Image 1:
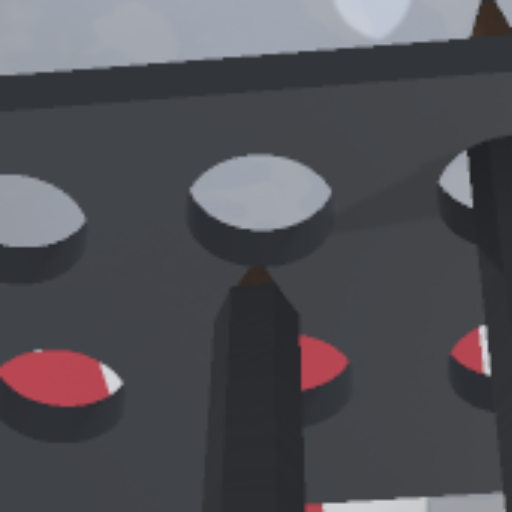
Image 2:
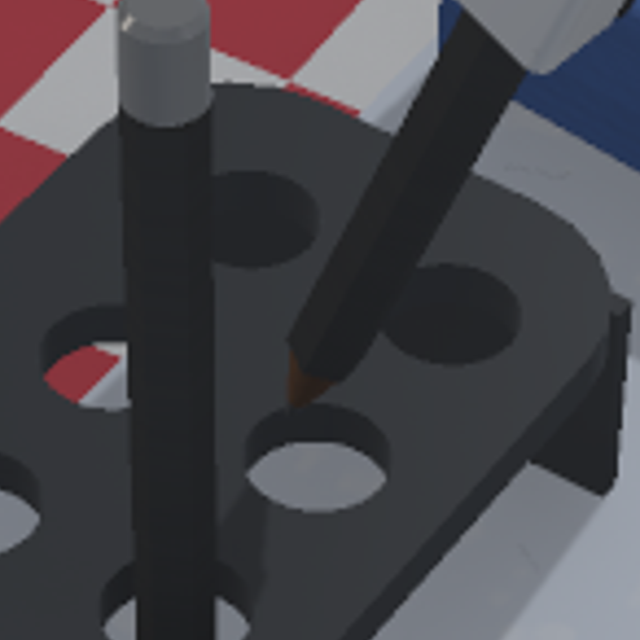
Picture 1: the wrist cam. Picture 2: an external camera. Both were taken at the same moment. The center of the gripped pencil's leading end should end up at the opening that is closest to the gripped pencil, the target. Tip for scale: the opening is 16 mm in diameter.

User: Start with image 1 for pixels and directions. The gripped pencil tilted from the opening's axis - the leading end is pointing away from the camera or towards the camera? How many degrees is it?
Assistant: away, 20.6 degrees

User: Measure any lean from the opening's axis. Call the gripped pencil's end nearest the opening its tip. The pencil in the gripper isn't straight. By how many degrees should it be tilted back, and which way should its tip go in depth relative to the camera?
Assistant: 20.6°, tip toward the camera

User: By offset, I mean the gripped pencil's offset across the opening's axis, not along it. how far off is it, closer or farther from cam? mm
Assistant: farther, 4 mm

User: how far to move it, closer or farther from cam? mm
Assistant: closer, 4 mm

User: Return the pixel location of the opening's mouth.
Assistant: (260, 212)

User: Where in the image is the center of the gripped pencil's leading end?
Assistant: (257, 264)

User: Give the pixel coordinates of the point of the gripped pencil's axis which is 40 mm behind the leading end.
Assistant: (254, 447)

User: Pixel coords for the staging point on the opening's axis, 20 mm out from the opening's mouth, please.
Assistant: (258, 350)

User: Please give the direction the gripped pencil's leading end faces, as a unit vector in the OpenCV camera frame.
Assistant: [0.00, -0.38, 0.92]

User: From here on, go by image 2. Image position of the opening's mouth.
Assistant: (317, 456)

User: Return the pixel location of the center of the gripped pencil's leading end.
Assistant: (289, 413)

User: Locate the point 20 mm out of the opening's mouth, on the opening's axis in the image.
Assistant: (319, 320)

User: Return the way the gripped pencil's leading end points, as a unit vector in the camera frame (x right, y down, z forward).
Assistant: [-0.36, 0.39, 0.84]

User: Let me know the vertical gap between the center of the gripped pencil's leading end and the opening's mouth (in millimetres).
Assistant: 4 mm

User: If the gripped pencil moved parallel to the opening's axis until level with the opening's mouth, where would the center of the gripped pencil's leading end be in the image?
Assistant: (289, 436)

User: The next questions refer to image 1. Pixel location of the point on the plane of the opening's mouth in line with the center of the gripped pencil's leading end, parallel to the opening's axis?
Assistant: (257, 241)

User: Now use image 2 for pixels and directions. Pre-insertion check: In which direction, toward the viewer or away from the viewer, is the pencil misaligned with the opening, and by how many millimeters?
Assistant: Away from the viewer, 3 mm

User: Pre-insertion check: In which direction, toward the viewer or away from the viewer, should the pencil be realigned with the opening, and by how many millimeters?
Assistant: Toward the viewer, 3 mm
